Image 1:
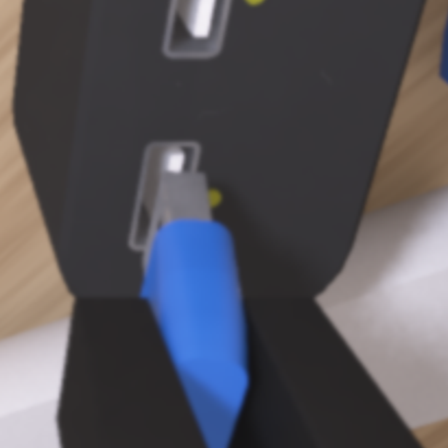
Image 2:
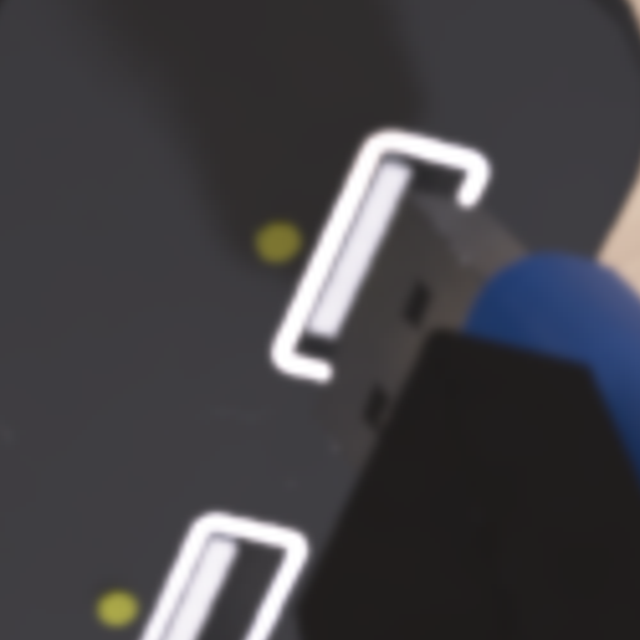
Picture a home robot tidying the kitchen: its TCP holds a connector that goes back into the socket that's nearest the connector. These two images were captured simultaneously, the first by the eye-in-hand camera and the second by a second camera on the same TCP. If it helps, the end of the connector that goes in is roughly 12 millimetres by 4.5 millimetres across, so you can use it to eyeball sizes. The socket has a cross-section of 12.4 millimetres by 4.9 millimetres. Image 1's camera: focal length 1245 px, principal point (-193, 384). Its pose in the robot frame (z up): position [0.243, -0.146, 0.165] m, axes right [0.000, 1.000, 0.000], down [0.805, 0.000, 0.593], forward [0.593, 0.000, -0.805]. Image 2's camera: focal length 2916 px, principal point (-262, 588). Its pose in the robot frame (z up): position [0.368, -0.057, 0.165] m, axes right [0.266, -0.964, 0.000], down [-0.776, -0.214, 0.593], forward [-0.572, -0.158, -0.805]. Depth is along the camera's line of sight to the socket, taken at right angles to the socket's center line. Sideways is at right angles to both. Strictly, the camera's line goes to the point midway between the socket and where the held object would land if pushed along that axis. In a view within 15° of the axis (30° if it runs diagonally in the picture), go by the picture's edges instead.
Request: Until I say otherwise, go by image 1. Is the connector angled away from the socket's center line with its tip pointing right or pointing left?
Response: Right
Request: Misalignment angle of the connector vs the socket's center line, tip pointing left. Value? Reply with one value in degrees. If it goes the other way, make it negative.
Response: -11
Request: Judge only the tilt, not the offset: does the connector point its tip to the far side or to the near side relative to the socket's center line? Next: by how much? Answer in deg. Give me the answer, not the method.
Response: 2 degrees to the near side
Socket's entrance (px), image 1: (163, 197)
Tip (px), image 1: (173, 217)
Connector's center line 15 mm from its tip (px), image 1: (182, 305)
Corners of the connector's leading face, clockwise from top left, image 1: (162, 168), (206, 172), (183, 262), (142, 259)
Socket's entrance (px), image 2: (378, 263)
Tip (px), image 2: (394, 309)
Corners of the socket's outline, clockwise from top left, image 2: (381, 142), (476, 166), (375, 378), (284, 356)
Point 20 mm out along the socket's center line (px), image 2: (459, 496)
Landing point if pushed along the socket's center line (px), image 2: (377, 262)
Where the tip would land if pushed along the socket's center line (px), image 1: (163, 197)
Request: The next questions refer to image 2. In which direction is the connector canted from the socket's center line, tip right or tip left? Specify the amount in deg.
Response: 11 degrees left
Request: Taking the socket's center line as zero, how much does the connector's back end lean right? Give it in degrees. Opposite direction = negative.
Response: +11
